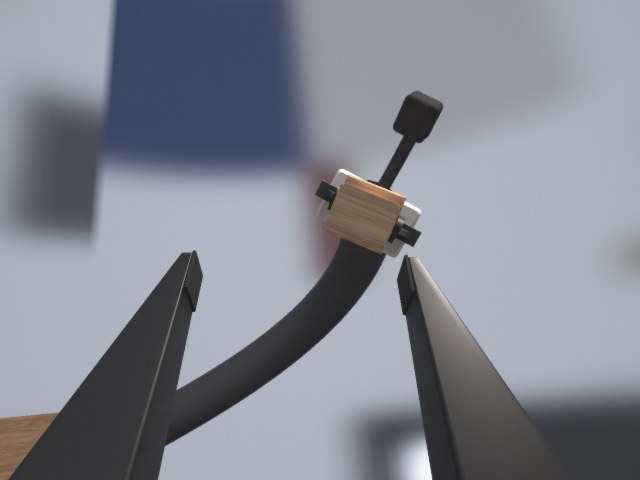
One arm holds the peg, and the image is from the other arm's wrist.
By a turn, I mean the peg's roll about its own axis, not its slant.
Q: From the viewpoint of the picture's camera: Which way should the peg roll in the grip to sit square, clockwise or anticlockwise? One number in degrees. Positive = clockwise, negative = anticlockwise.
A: 6
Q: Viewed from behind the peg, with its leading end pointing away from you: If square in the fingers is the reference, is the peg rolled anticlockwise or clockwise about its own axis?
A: clockwise
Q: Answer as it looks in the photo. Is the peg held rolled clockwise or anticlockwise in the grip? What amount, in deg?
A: anticlockwise, 6 degrees
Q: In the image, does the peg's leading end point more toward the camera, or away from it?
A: toward
